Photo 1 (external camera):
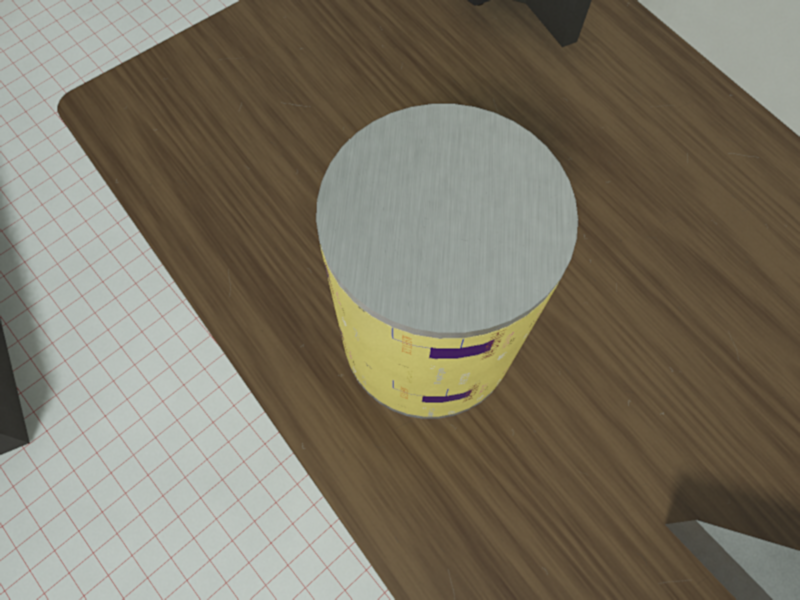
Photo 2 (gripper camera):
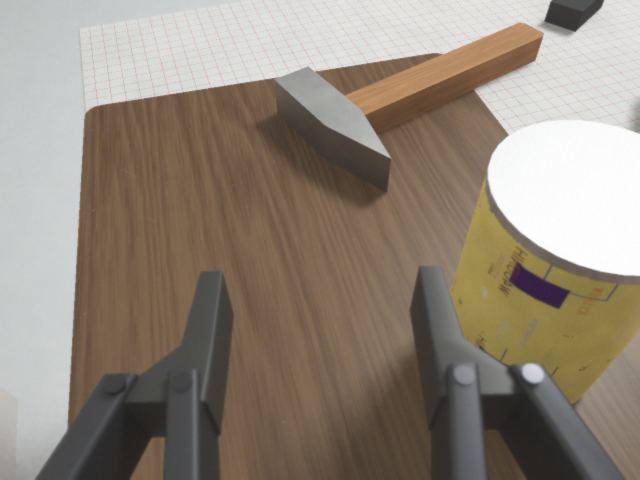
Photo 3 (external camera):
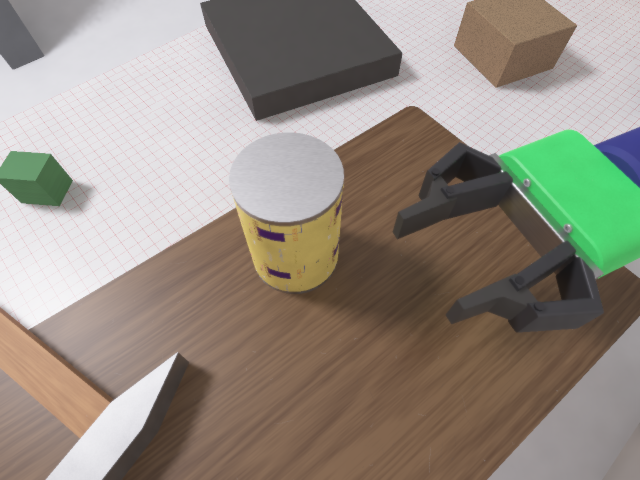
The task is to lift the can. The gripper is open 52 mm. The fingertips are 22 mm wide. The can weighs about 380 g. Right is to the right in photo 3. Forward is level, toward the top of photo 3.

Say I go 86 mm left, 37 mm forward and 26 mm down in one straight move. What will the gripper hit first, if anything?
The can
